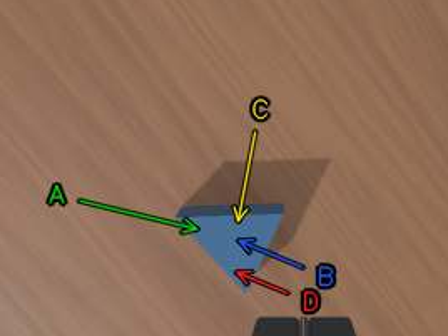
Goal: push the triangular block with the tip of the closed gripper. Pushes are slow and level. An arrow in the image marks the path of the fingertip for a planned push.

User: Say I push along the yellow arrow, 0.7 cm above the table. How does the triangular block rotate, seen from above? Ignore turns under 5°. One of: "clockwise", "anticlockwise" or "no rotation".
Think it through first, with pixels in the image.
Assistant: The push goes from (255, 131) to (238, 220).
In the image, it goes mostly down.
The center of mass is at (236, 236).
The push's line passes through the center of mass.
Pushing down, through the center of mass, slides it with almost no turn.
Answer: no rotation
